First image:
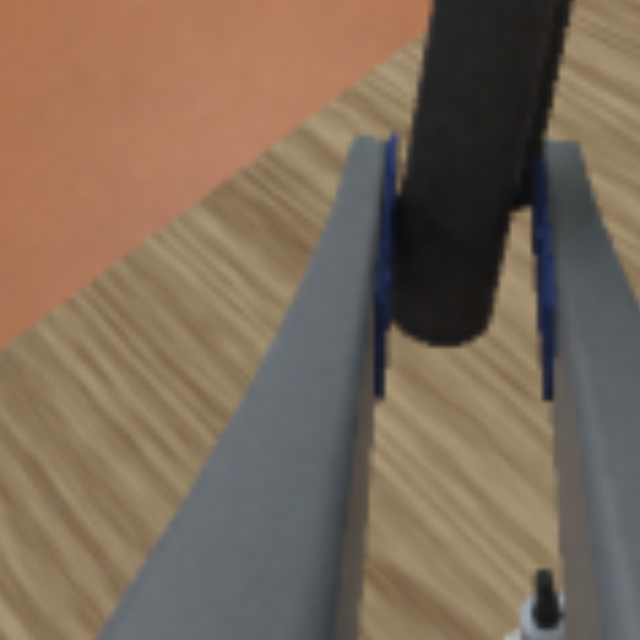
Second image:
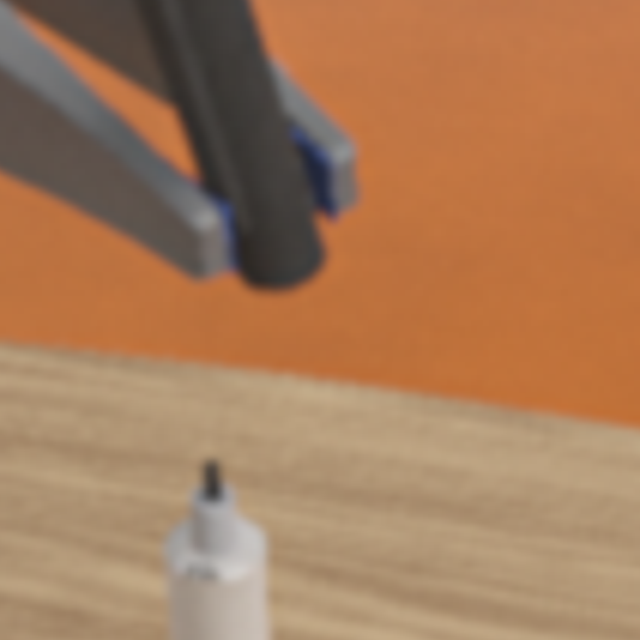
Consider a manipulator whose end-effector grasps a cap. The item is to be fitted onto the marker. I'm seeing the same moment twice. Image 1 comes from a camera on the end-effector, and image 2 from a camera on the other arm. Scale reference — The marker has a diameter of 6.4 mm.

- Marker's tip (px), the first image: (543,576)
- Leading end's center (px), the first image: (437,305)
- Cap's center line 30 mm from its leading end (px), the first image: (483,54)
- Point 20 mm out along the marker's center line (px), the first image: (527,426)
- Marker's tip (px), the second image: (211,464)
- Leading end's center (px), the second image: (282,264)
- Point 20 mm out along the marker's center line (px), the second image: (205,339)
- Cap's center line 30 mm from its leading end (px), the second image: (220,68)
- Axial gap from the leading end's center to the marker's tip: 31.0 mm
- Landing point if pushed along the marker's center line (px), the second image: (285,461)
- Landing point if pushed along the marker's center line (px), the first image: (466,538)
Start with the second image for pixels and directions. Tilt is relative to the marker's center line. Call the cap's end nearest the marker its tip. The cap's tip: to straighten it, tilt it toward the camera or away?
Toward, by 7°.
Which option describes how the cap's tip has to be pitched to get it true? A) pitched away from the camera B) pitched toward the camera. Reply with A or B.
B
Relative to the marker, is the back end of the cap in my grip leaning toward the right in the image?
No
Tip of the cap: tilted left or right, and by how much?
Right by 12°
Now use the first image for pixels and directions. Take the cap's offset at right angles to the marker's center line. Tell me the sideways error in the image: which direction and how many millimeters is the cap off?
Left, 7.6 mm
